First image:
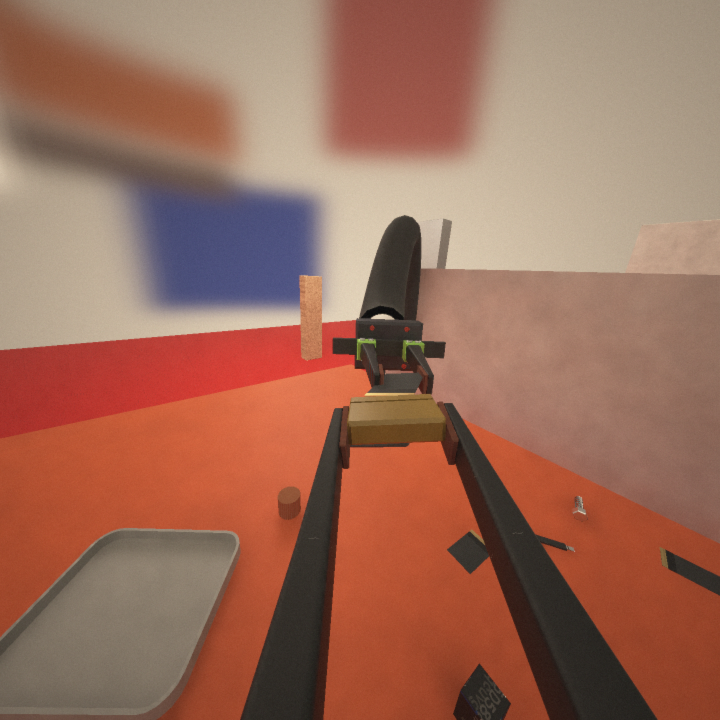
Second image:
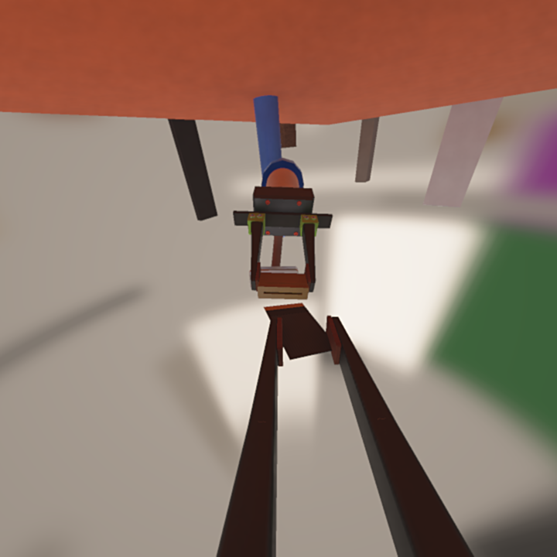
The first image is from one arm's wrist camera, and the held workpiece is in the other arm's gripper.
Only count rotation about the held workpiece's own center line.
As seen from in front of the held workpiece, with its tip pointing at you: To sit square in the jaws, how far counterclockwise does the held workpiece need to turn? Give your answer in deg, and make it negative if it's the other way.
-11
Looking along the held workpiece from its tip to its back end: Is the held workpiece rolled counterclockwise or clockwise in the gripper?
Counterclockwise
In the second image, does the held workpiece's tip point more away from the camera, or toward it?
Away
